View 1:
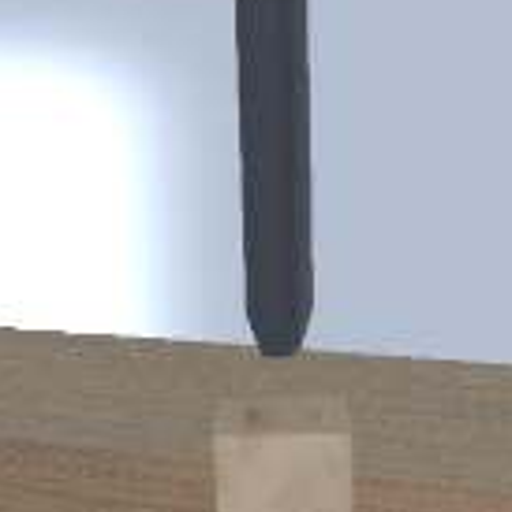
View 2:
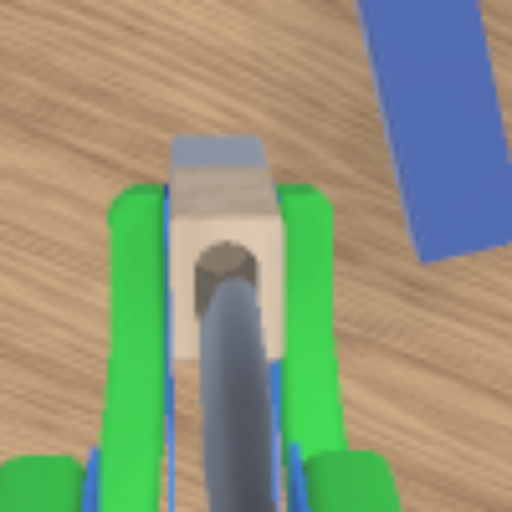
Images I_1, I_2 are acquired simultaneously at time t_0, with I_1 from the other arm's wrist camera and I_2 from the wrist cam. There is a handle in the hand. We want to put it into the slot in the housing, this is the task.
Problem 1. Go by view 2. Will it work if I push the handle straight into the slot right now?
No. Roll the handle 22° counterclockwise, as seen from its back end. Then push it straight in.
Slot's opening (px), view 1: (282, 415)
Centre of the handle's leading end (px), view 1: (281, 351)
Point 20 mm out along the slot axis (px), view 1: (278, 206)
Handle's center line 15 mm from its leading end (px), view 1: (276, 192)
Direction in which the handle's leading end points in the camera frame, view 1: [0.02, 0.94, 0.33]
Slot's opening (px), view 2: (227, 290)
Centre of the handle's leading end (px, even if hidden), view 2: (228, 306)
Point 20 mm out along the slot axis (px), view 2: (231, 333)
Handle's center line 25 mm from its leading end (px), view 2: (233, 372)
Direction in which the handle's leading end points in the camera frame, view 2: [-0.07, -0.24, 0.97]
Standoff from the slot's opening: 6 mm
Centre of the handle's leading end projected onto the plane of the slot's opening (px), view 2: (226, 293)
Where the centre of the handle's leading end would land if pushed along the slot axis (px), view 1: (282, 416)
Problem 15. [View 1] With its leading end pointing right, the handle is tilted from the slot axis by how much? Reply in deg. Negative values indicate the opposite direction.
0
